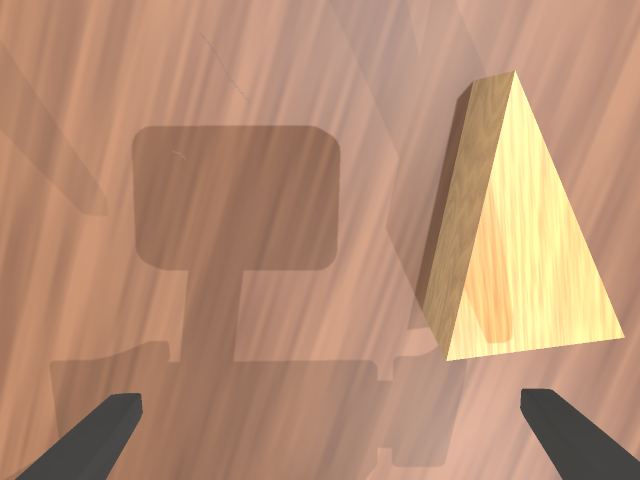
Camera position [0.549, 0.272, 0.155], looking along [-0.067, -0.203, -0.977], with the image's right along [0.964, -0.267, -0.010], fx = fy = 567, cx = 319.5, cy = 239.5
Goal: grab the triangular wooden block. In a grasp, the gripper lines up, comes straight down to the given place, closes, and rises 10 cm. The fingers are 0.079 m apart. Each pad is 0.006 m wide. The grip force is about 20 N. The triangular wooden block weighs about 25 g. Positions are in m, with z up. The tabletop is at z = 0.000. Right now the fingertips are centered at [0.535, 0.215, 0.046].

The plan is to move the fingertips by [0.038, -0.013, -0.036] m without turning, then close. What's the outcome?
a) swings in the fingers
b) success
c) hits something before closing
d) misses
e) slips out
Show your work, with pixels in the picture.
Open fingertips: [332, 347] and [624, 343]
Their height above the table: 0.010 m
Way in: clear.
Between the pads: nothing. They close 0.003 m to the side of it.
Answer: d

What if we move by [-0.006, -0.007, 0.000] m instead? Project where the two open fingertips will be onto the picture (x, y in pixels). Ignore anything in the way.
[125, 440] and [497, 436]

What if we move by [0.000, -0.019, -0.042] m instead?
[209, 388] and [484, 385]

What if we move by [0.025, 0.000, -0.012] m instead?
[261, 352] and [612, 347]
